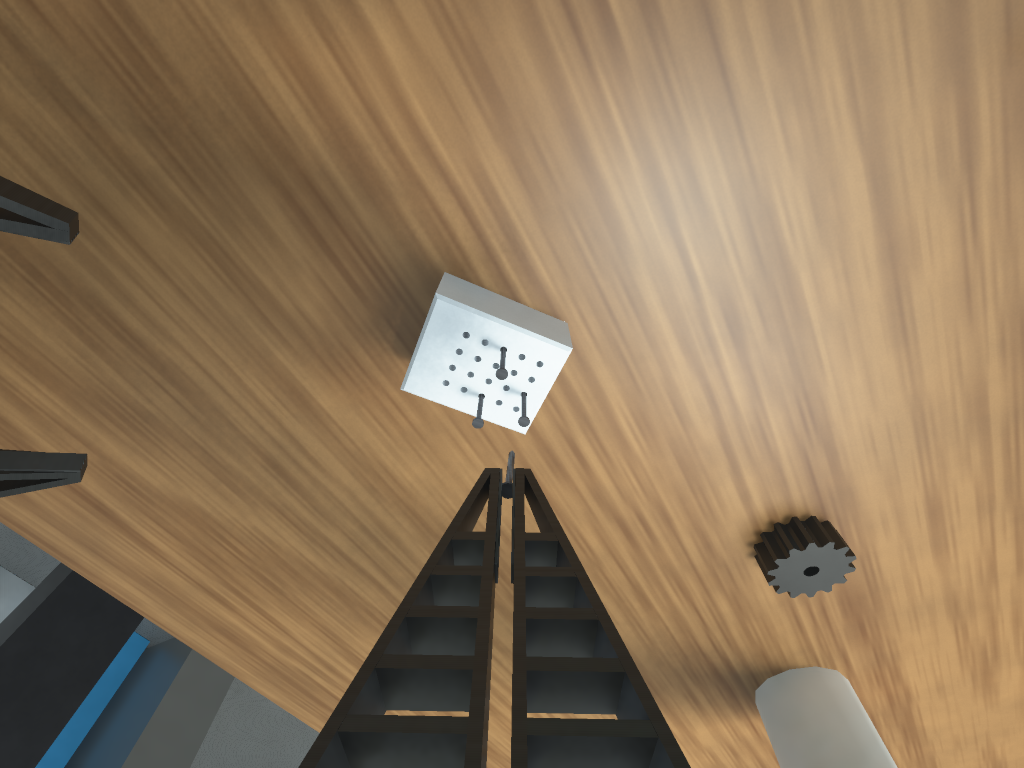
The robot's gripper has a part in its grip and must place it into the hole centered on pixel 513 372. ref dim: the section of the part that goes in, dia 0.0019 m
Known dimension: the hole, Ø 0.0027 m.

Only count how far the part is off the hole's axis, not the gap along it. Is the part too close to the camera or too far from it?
Too far

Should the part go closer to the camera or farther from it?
Closer

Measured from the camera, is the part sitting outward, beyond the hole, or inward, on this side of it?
Outward

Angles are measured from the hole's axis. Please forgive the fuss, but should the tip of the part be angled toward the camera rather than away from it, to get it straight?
Yes

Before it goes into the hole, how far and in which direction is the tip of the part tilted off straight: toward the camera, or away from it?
18° away from the camera

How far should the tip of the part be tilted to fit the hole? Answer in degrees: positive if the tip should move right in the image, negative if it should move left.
-2°

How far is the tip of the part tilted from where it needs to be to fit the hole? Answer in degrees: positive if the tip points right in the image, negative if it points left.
+2°
